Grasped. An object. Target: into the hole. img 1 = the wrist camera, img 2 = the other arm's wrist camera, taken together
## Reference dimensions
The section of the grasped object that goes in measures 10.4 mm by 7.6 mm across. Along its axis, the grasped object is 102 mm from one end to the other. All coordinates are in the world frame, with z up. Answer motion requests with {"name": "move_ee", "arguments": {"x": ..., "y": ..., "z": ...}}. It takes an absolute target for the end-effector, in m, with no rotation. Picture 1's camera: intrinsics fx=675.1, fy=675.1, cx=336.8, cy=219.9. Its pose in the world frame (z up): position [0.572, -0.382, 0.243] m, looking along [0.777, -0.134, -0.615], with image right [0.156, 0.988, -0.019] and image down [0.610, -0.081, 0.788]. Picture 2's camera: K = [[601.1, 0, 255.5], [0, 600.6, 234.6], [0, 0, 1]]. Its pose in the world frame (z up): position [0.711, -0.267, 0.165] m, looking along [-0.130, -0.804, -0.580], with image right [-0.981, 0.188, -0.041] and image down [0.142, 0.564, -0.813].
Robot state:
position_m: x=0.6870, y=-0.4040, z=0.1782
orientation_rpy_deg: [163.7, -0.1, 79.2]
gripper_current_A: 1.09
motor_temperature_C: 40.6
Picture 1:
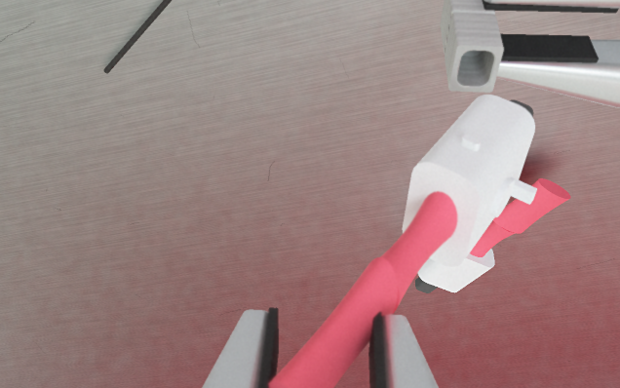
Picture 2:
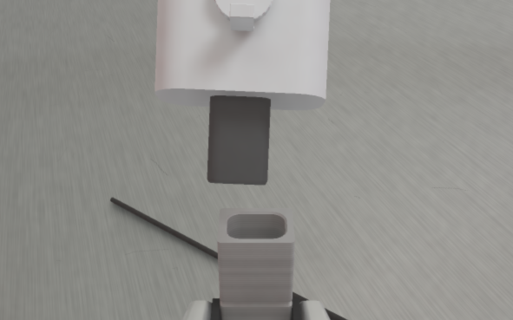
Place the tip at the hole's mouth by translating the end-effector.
{"name": "move_ee", "arguments": {"x": 0.6826, "y": -0.4132, "z": 0.1625}}

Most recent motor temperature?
40.6 C
